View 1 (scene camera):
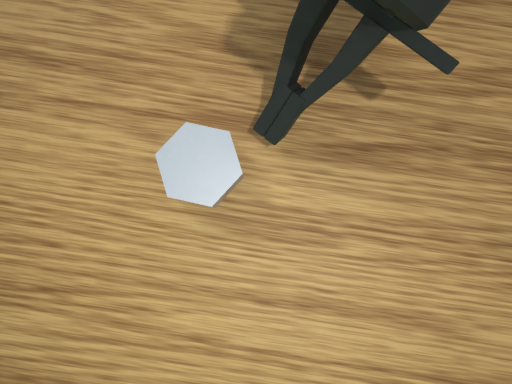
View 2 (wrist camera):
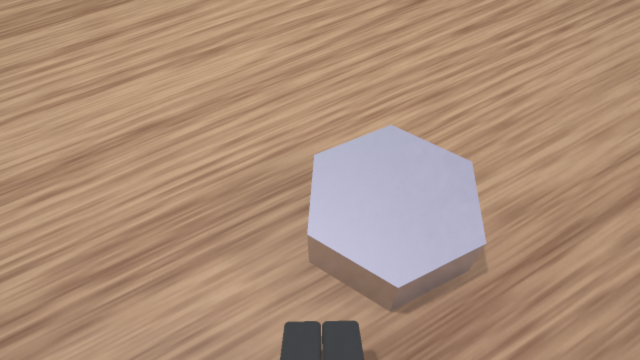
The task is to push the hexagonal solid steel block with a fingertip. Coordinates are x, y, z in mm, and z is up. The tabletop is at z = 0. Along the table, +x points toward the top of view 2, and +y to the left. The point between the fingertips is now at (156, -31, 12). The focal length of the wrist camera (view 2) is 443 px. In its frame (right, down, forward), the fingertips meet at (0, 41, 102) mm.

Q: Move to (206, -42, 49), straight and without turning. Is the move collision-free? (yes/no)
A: yes

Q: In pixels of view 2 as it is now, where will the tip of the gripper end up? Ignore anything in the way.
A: (370, 87)
